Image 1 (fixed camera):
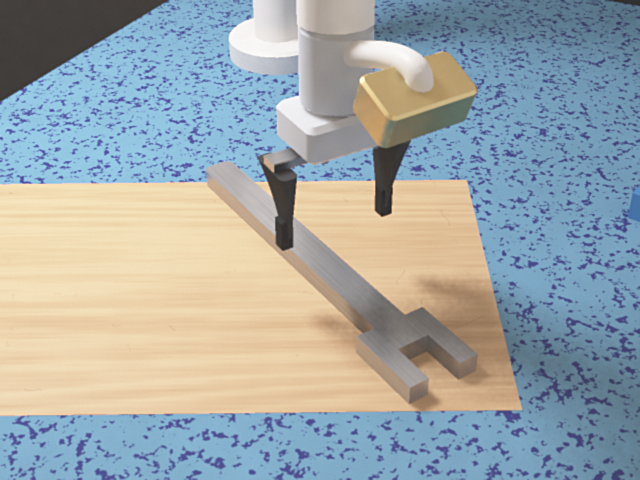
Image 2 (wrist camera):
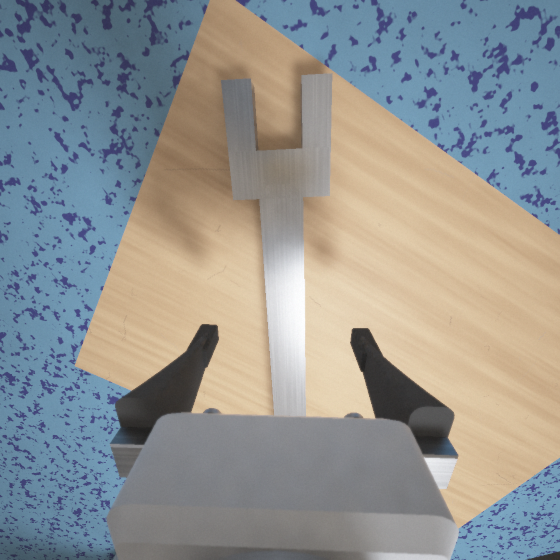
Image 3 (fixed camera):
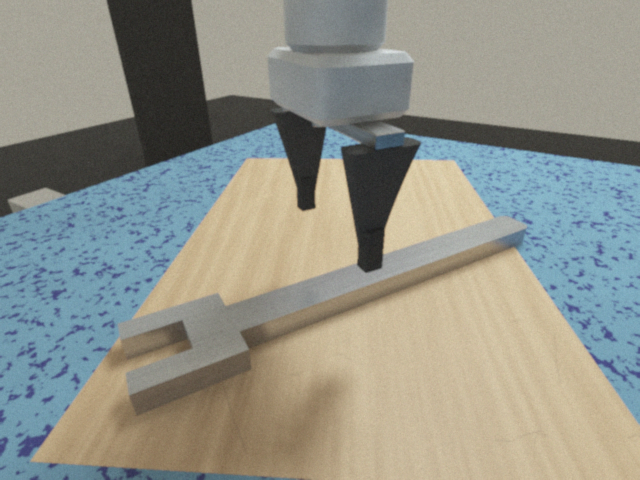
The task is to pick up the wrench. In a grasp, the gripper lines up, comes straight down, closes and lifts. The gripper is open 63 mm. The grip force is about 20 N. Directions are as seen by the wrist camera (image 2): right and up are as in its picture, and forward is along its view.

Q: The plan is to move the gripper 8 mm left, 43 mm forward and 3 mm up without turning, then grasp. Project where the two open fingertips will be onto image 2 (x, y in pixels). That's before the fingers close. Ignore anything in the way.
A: [221, 314] and [320, 317]

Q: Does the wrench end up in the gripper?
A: Yes

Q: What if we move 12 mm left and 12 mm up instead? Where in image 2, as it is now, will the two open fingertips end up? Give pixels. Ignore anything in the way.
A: [194, 308] and [325, 311]

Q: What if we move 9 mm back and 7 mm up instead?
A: [213, 319] and [355, 323]

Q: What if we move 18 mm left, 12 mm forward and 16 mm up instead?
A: [189, 297] and [309, 300]

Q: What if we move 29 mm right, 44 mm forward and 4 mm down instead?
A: [278, 326] and [377, 328]
